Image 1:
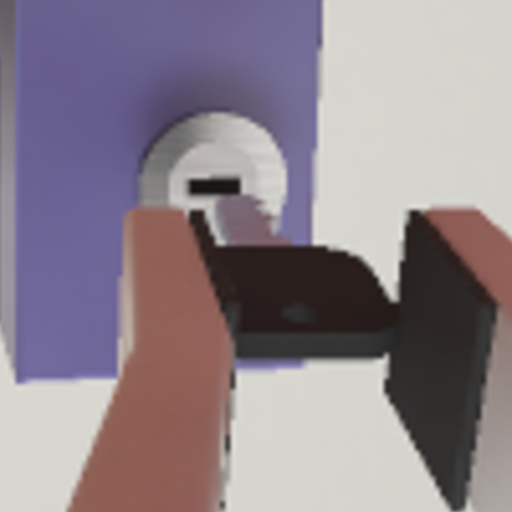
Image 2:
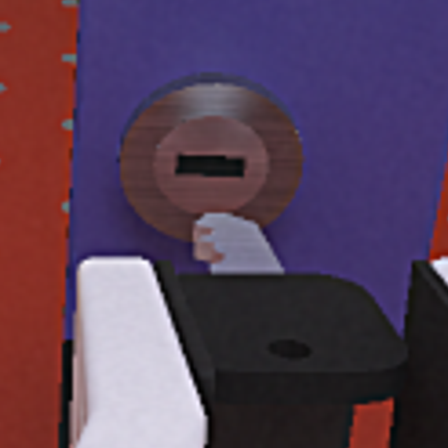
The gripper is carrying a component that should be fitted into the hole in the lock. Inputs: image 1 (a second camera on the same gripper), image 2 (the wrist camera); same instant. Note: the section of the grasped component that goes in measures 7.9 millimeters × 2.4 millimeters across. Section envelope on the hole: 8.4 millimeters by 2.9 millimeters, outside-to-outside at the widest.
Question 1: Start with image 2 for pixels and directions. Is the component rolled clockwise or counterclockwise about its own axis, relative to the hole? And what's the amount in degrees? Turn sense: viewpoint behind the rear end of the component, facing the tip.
0°
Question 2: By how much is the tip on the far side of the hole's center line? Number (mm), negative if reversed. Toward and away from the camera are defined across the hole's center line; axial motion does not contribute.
1.0
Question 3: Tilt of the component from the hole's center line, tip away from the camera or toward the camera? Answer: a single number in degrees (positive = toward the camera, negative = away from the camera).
-7
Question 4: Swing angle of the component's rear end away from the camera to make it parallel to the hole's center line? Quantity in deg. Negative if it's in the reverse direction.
7
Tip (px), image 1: [239, 201]
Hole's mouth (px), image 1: [213, 187]
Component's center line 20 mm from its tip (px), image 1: [269, 264]
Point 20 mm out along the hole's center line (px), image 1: [256, 223]
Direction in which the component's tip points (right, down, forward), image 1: [0.00, -0.35, 0.94]
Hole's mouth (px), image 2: [210, 165]
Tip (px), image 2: [216, 223]
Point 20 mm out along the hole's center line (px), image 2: [221, 248]
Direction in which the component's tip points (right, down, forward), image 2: [0.00, -0.35, 0.94]
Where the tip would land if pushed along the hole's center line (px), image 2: [209, 173]
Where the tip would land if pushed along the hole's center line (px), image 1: [214, 180]
